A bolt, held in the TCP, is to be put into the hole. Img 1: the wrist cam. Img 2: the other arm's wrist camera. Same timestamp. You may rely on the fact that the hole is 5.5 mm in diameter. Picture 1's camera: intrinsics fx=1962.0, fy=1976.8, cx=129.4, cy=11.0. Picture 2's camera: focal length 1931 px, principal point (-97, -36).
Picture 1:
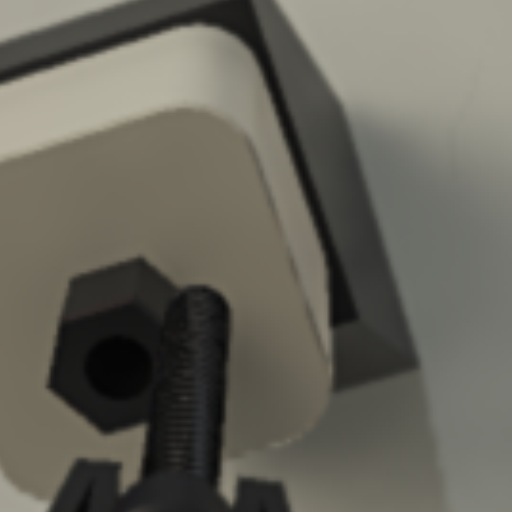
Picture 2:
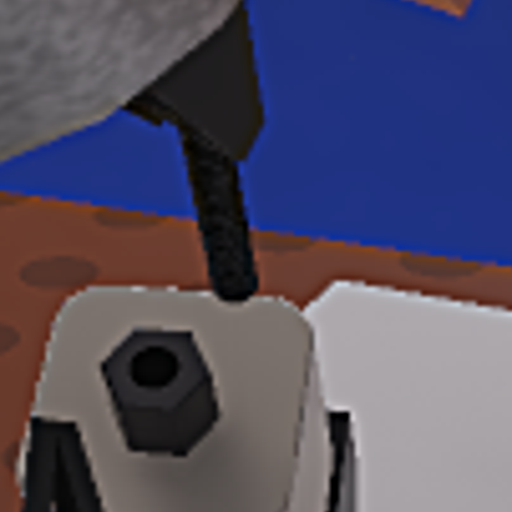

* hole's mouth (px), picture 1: (118, 368)
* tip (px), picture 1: (198, 314)
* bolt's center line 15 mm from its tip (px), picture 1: (188, 404)
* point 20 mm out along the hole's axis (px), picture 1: (94, 491)
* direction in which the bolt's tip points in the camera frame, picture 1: [0.08, -0.25, 0.97]
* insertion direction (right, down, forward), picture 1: [0.08, -0.24, 0.97]
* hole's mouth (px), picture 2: (154, 367)
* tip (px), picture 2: (235, 286)
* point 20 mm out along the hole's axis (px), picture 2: (125, 251)
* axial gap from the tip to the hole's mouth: 8.1 mm
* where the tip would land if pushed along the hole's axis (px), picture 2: (244, 332)
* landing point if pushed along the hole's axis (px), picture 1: (203, 272)
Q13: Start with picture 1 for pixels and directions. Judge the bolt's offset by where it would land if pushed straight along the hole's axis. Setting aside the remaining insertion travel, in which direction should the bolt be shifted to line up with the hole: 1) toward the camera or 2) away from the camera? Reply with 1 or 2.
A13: 2
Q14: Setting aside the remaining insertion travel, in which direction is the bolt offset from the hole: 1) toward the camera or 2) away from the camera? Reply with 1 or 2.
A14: 1
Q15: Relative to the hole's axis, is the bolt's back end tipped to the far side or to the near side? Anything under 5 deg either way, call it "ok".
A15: ok
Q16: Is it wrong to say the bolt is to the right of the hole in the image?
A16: No
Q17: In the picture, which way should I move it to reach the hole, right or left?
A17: left
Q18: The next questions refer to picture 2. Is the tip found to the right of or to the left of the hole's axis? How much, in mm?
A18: 10.1 mm right
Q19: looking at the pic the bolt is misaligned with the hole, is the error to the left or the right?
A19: to the right
